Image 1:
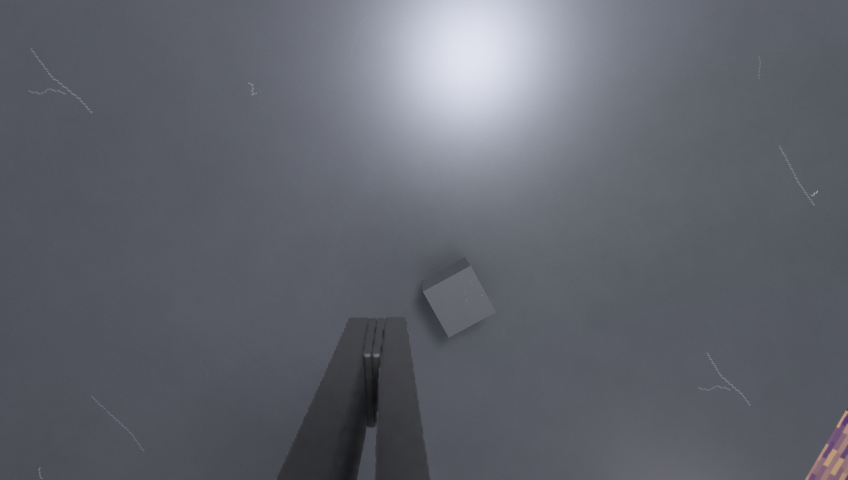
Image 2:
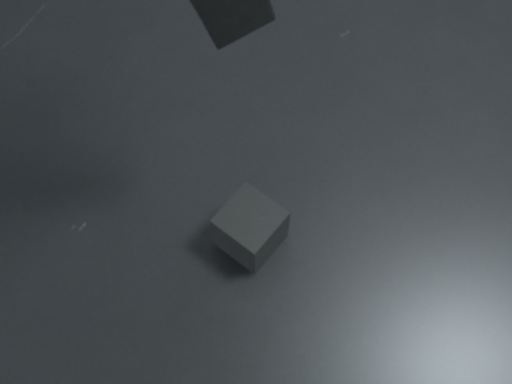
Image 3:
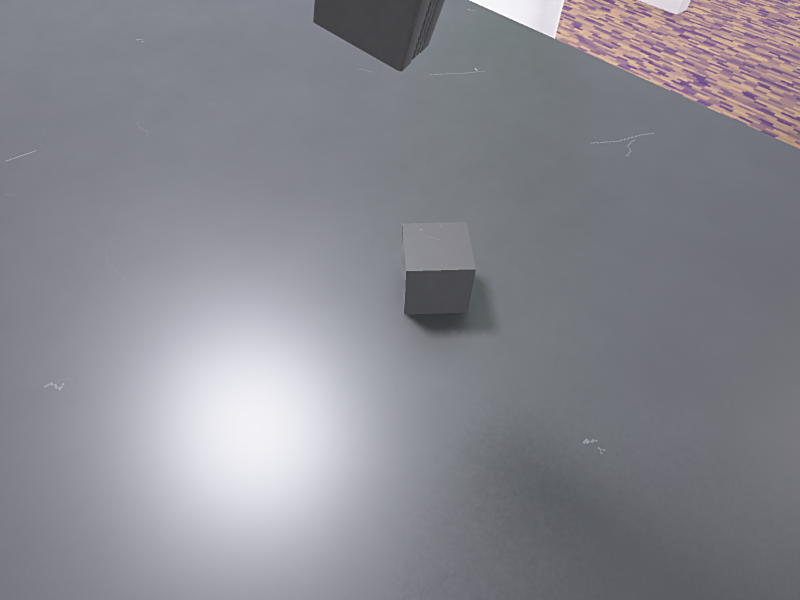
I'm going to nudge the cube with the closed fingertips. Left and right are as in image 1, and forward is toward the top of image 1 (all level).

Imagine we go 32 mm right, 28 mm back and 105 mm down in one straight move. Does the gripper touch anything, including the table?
Yes
